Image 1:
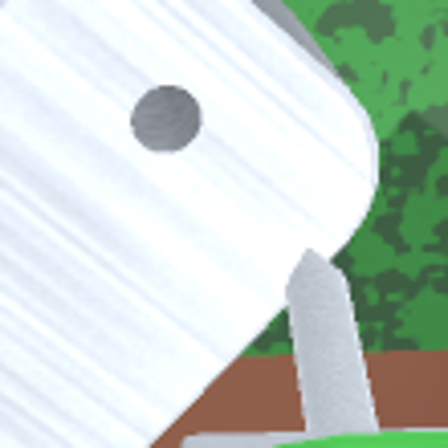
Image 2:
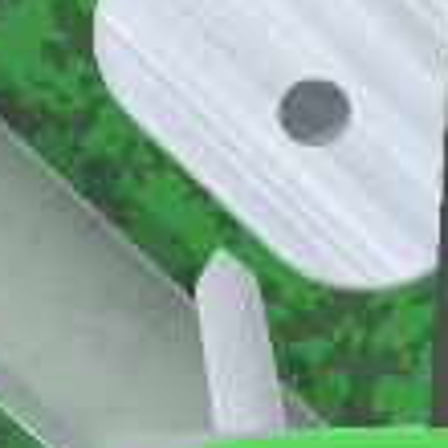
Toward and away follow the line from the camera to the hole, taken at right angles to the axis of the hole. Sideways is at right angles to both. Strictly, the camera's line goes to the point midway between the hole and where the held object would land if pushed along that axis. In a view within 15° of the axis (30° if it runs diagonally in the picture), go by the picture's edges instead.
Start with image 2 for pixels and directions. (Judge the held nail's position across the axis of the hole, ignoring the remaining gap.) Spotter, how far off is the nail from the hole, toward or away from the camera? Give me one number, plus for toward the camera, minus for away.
-0.8 mm
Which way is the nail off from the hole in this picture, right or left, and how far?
Left, 5.9 mm
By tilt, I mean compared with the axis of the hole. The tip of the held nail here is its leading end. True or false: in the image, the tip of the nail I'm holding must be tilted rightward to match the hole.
True
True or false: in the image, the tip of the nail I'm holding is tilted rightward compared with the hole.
False
